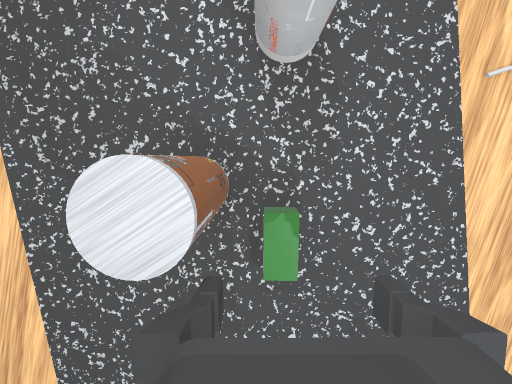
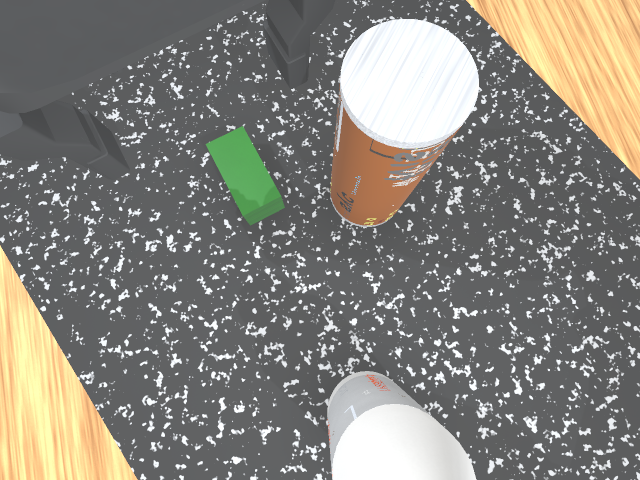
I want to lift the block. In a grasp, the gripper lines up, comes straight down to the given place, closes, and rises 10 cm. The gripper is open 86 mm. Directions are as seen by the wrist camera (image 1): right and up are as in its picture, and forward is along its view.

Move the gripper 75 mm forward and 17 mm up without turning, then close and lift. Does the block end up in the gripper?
Yes.

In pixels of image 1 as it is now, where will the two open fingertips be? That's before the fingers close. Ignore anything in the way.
(234, 243) and (335, 242)
